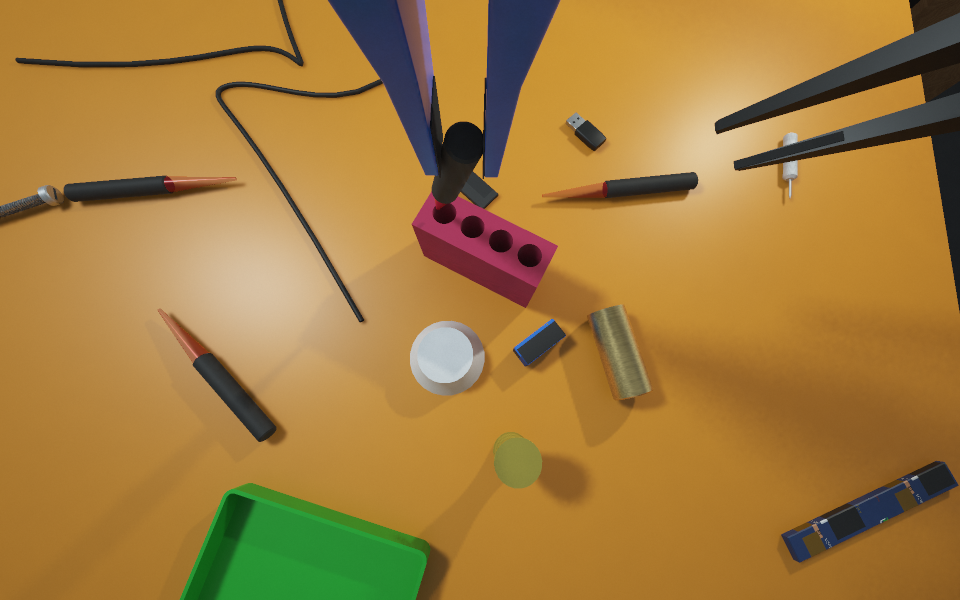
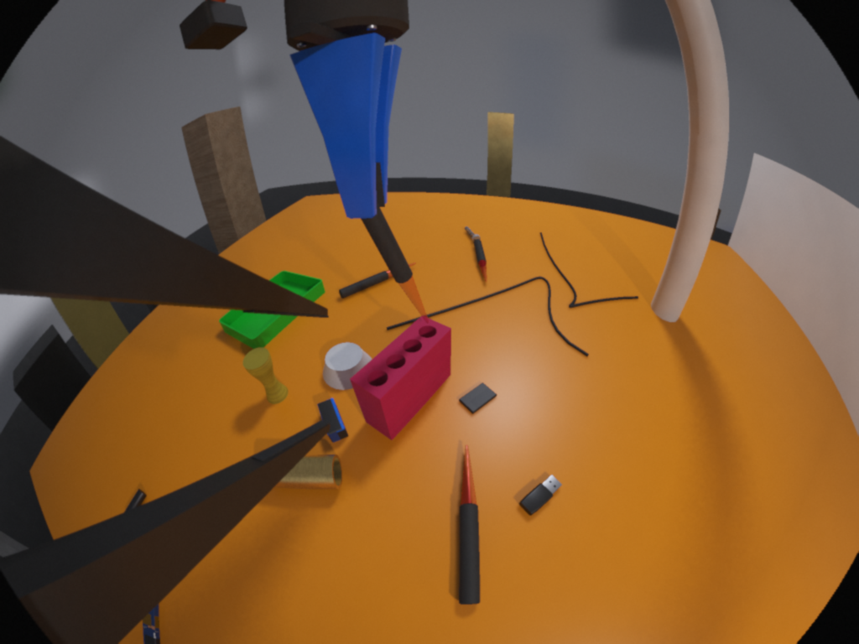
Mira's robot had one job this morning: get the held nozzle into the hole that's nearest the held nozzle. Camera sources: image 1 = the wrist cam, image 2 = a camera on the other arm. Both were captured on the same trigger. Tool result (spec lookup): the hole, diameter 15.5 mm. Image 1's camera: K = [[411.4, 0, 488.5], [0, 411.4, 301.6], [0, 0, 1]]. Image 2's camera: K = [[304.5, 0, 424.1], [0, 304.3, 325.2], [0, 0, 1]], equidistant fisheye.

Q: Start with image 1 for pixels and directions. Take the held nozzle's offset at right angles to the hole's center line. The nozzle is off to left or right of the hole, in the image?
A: Left
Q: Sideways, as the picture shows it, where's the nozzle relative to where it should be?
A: Too far left
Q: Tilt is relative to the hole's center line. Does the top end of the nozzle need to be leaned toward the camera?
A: No
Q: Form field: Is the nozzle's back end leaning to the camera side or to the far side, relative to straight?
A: The back end leans 17° to the camera side.
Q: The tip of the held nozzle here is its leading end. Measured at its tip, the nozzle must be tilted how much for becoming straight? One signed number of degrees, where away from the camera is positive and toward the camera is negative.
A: -17°
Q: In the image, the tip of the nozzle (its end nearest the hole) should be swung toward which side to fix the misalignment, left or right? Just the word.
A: right
